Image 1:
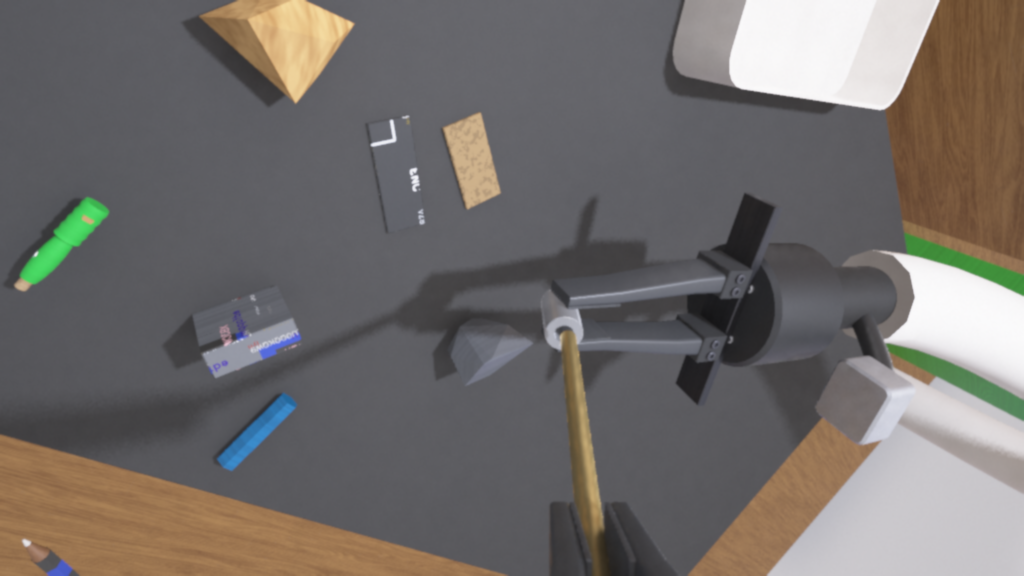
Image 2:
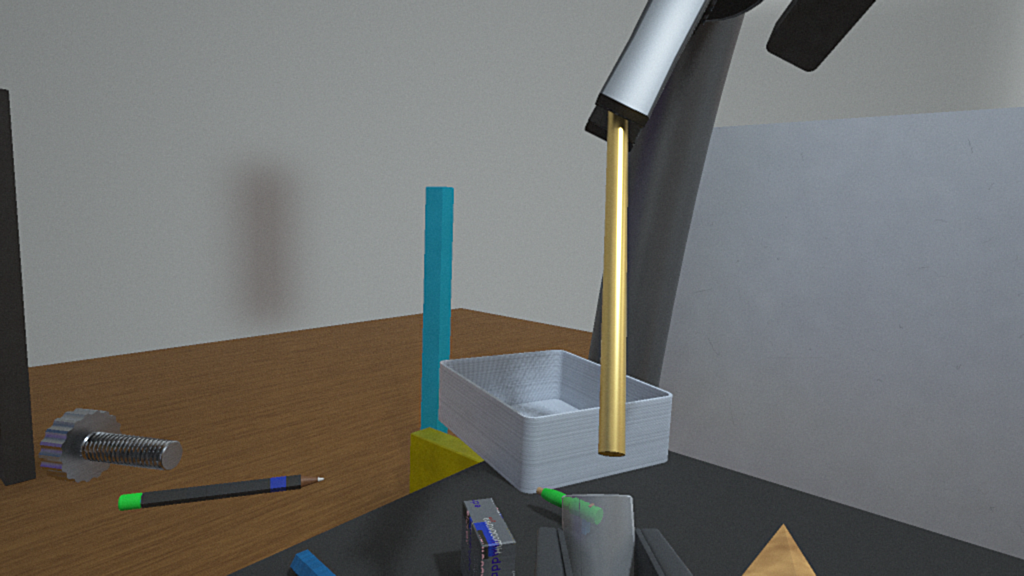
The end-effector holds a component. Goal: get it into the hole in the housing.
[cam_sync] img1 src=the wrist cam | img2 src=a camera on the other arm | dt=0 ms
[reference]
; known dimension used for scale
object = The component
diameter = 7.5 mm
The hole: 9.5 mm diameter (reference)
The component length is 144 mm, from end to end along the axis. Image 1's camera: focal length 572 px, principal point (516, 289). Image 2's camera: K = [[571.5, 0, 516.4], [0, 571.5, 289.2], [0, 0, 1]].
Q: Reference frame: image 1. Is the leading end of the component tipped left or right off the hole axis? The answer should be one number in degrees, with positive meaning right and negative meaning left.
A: 2
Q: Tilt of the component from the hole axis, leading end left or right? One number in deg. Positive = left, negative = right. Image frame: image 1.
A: -2
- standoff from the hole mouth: 11.0 mm
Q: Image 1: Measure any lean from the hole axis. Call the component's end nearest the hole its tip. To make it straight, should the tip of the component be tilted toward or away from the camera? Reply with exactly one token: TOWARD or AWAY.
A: TOWARD
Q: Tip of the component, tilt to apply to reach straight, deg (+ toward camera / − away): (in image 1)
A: 6°
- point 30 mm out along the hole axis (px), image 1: (570, 369)
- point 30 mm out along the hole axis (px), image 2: (592, 385)
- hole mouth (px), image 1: (564, 333)
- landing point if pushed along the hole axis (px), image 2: (613, 496)
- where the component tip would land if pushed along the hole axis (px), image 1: (565, 325)
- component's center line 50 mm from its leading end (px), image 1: (574, 395)
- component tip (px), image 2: (611, 454)
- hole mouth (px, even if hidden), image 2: (596, 496)
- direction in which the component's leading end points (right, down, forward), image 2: [-0.09, 0.89, -0.45]
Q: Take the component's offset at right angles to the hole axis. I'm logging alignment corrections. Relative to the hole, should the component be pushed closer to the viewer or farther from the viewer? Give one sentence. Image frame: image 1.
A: It should be pushed farther from the viewer.
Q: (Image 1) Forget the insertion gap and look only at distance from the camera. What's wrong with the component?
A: Too close to the camera.
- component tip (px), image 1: (568, 337)
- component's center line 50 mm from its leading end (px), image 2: (614, 293)
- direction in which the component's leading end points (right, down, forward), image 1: [0.03, -0.36, 0.93]
